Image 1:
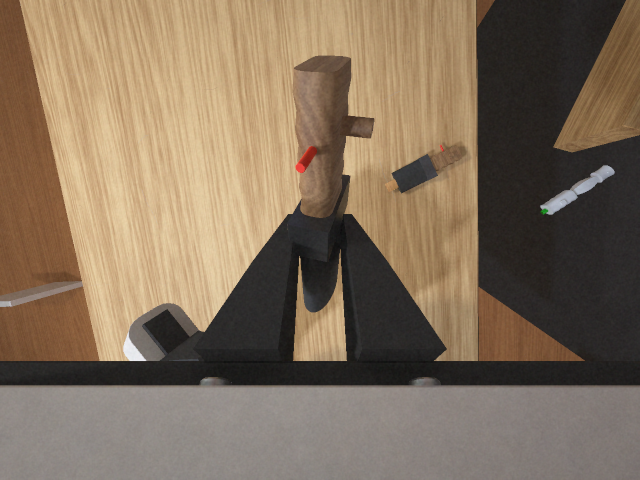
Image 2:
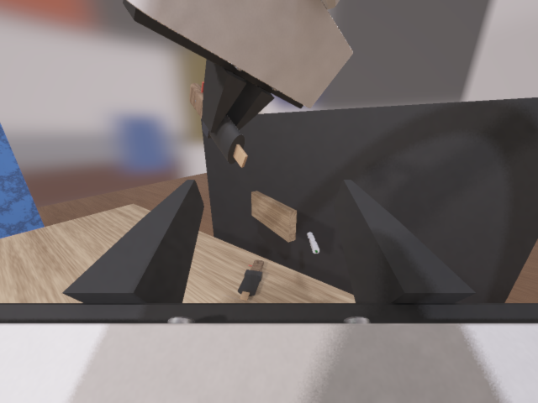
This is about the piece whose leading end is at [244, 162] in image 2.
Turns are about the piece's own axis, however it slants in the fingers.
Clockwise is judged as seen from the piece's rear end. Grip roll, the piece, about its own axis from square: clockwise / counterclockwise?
Clockwise
